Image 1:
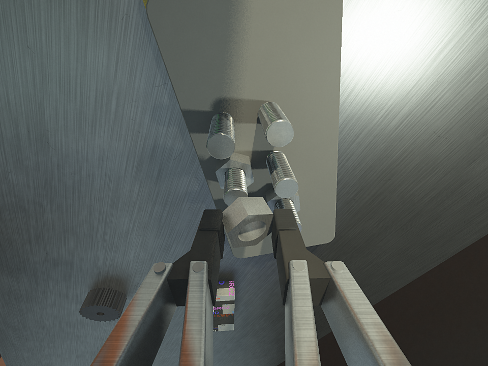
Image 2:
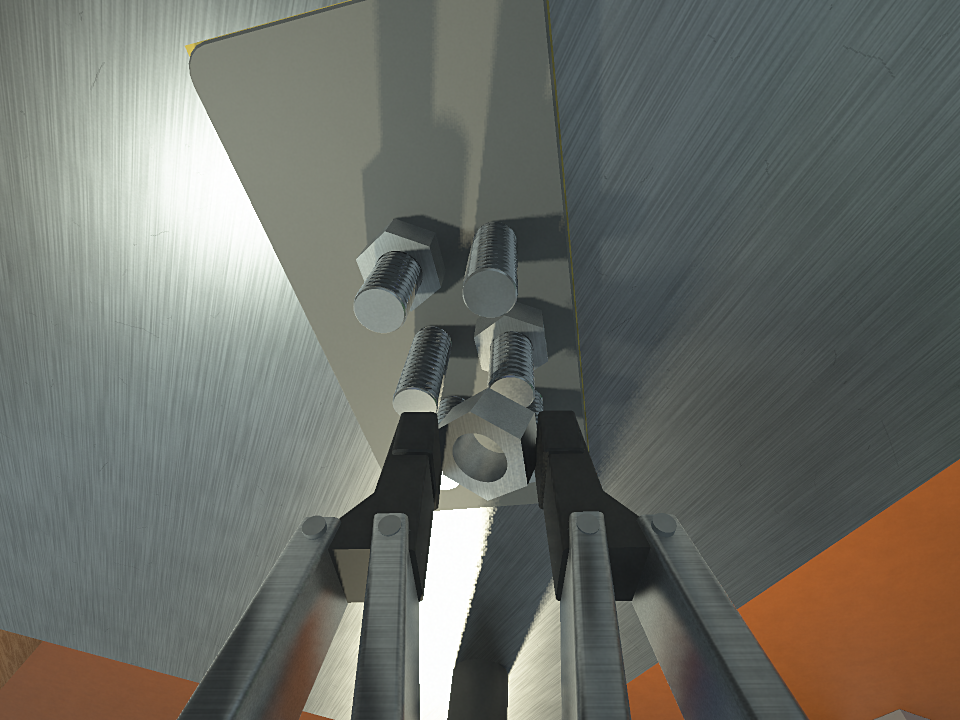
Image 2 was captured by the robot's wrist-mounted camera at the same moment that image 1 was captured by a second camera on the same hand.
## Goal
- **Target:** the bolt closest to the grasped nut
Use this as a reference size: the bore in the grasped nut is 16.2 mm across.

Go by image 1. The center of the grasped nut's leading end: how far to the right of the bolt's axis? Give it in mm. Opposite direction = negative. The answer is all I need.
4.2
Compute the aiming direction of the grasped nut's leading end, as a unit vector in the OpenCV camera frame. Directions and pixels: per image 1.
[-0.37, -0.62, 0.69]
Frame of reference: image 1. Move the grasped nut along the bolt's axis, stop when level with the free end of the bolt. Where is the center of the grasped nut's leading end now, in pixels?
(242, 197)
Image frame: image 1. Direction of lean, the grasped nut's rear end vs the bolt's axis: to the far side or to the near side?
far side
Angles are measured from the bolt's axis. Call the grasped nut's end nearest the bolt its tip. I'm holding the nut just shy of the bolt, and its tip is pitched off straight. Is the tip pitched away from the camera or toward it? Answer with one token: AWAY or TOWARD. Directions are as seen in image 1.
TOWARD
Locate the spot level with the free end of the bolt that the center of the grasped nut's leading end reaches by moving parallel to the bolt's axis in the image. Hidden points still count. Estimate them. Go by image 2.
(498, 397)
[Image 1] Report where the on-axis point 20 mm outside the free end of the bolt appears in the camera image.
(236, 220)
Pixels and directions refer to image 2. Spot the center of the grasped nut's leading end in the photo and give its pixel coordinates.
(496, 430)
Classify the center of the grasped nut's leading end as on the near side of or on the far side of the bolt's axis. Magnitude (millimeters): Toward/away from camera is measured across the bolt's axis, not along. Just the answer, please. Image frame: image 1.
1.1 mm to the near side
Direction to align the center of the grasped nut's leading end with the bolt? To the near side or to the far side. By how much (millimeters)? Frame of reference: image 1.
1.1 mm to the far side
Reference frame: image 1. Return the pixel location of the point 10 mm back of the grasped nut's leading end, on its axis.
(250, 226)
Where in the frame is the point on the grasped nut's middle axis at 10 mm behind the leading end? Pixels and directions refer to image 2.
(484, 450)
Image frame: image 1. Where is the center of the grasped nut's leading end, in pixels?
(243, 213)
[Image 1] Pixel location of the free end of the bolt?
(235, 198)
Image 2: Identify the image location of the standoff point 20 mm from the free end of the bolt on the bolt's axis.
(510, 439)
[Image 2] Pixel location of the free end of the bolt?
(510, 395)
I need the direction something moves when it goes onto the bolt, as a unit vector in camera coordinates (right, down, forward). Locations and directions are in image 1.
[-0.06, -0.55, 0.83]
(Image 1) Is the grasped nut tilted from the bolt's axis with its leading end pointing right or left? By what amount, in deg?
18 deg left
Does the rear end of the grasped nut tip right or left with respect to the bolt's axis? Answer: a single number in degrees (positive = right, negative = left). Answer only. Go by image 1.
18
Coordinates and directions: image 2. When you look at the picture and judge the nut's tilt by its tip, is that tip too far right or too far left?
The tip is too far right.
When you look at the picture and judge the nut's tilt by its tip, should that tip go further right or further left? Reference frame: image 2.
The tip should go further left.
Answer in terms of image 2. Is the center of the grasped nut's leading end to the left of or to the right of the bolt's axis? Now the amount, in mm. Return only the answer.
4.2 mm left
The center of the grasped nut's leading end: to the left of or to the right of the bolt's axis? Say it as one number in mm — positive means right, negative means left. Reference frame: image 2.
-4.2
